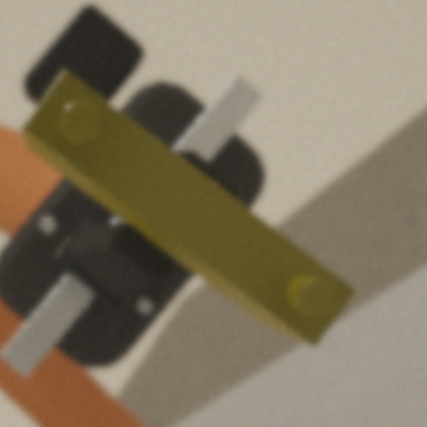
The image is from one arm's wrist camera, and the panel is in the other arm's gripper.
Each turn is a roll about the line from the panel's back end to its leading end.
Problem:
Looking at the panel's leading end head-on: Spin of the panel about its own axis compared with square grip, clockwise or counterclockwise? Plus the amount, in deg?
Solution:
4 degrees counterclockwise
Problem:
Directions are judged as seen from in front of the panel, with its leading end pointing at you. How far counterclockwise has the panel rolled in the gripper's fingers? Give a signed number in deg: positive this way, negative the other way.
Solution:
4
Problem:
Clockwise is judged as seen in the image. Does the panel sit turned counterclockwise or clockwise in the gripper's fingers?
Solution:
counterclockwise
